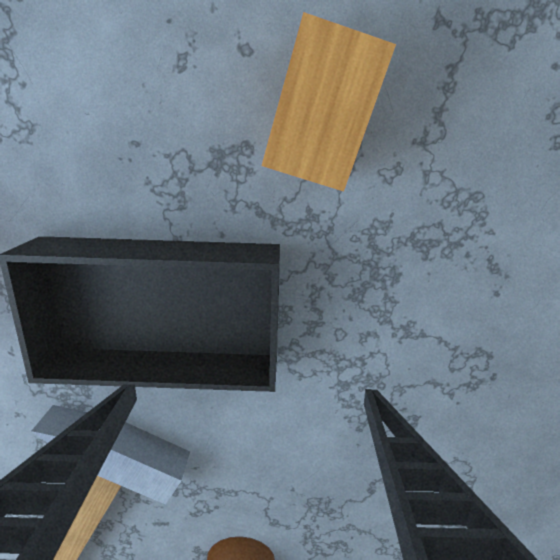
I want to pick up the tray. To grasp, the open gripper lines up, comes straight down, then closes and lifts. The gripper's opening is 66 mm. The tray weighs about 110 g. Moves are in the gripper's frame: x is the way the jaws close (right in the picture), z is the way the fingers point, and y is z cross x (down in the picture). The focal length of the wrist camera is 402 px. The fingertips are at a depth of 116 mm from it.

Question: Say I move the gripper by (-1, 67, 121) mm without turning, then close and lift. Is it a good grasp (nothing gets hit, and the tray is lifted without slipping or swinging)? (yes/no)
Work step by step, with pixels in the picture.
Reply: Open fingertips: (214, 361) and (319, 363)
Their height above the table: 46 mm
Way in: clear.
Between the pads: nothing. They close 4 mm short of it.
Answer: no
